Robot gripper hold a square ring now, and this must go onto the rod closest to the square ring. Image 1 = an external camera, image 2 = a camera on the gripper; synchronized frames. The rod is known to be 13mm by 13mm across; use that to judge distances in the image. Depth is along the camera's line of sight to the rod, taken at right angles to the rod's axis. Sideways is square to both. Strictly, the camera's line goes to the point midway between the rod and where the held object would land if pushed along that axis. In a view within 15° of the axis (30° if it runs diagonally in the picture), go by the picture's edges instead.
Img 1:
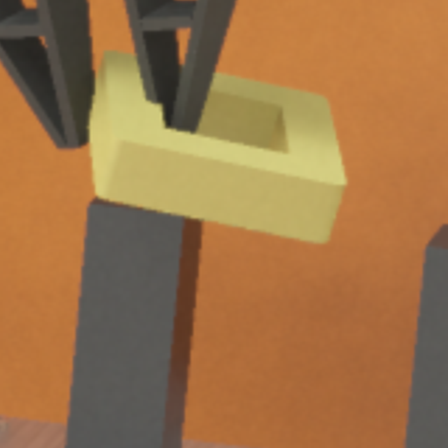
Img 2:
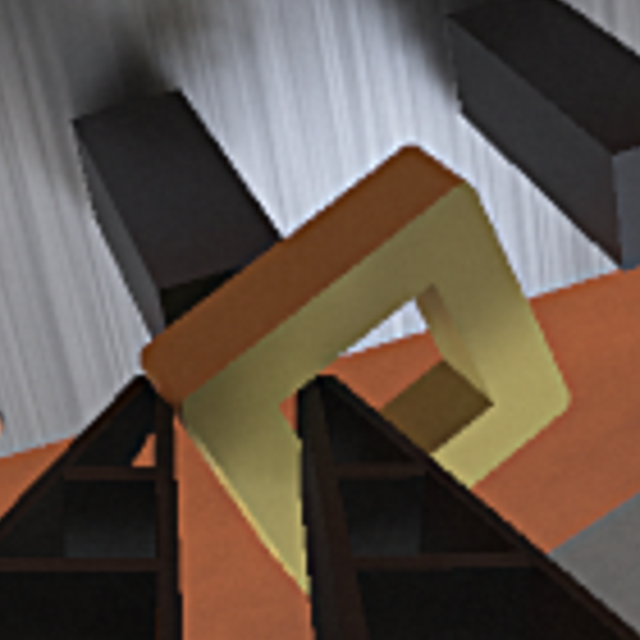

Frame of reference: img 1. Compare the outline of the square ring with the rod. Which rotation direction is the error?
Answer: Counterclockwise

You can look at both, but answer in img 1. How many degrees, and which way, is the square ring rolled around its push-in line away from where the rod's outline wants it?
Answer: 18° counterclockwise.

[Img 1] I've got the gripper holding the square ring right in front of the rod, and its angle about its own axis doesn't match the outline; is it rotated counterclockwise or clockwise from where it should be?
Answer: It's rotated 18° counterclockwise from where it should be.

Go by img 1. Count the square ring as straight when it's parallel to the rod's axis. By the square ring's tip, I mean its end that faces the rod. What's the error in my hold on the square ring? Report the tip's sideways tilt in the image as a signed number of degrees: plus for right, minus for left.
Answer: -10°

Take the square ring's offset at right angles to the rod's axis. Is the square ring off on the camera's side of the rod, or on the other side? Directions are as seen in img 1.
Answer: the camera's side

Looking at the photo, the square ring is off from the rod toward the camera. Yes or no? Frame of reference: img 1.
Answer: Yes

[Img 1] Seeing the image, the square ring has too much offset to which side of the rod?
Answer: The right

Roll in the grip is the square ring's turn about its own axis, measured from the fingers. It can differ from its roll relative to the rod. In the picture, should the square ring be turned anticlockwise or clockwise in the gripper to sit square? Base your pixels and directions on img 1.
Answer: clockwise

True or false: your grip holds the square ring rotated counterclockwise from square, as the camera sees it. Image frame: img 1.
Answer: True

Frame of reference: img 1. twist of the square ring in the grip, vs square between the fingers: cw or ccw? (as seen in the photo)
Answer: ccw

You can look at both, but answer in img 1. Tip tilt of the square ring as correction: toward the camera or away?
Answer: As correction, the tip should be tilted 8° toward the camera.
